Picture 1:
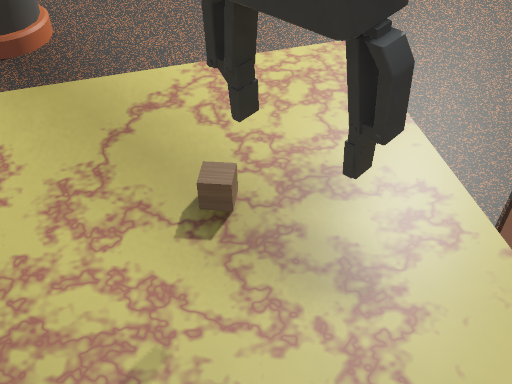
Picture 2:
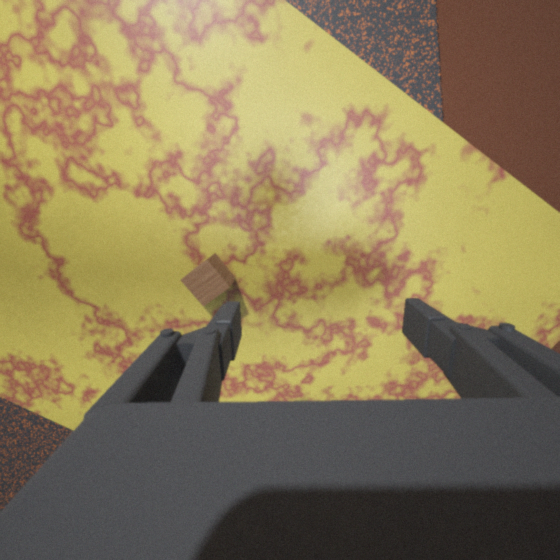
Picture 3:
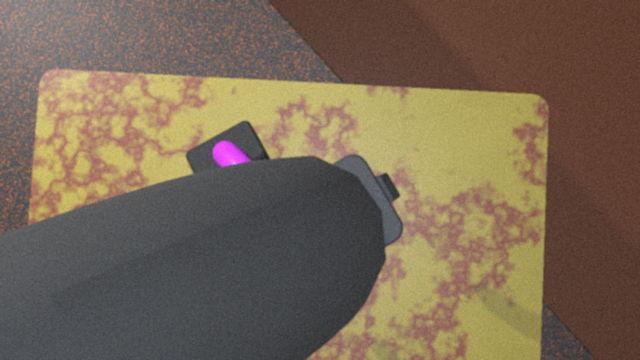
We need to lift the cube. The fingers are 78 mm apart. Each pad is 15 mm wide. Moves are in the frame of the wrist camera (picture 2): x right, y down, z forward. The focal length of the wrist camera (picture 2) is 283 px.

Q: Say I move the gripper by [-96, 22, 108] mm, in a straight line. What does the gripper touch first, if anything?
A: The table

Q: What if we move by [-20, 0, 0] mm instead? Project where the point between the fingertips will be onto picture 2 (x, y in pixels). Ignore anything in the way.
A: [280, 317]

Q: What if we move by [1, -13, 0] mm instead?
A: [324, 290]

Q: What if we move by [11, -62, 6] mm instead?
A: [341, 192]

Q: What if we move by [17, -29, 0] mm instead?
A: [356, 256]

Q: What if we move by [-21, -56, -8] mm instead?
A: [278, 197]

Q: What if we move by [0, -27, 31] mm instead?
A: [314, 264]

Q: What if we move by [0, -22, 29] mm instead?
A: [314, 273]

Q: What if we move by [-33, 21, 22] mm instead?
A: [257, 350]
